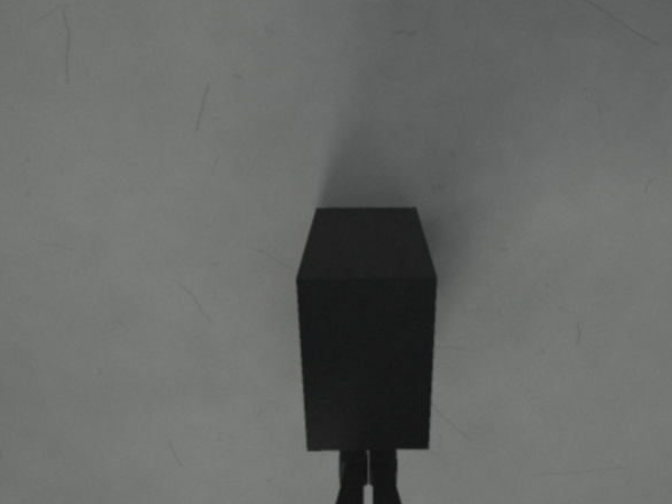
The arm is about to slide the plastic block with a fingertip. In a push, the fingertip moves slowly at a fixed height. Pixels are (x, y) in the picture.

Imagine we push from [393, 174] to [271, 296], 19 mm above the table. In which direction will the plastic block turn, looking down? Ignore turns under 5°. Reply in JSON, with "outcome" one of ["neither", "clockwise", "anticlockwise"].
{"outcome": "anticlockwise"}
